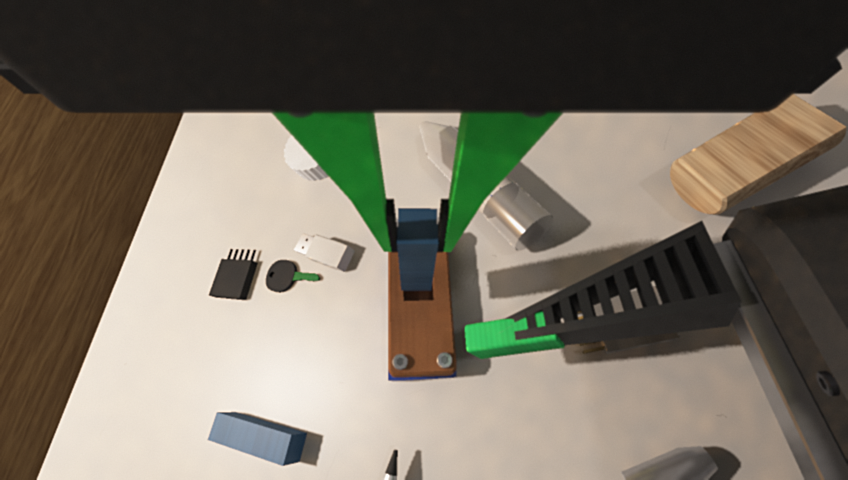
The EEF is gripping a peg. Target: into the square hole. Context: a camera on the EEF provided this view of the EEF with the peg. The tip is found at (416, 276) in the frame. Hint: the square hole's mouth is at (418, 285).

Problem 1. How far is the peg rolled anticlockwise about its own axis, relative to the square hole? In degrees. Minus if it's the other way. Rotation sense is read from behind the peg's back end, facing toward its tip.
-2.1

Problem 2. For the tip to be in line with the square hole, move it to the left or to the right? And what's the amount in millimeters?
Right, 1.1 mm

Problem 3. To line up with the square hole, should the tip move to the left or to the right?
Right

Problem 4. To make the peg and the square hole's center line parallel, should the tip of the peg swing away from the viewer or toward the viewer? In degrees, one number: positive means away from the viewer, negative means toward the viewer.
1.3

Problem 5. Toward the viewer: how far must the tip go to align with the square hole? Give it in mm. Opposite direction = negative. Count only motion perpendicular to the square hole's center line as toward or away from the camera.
-0.4

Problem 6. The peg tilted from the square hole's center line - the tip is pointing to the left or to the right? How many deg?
Left, 0.7 degrees

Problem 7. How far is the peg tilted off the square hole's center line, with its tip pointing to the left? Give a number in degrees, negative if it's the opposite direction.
0.7
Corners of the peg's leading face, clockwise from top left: (401, 262), (430, 262), (431, 290), (401, 290)
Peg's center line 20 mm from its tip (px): (416, 259)
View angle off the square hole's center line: 17.1 degrees
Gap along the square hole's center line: 15.5 mm
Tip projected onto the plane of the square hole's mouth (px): (416, 286)
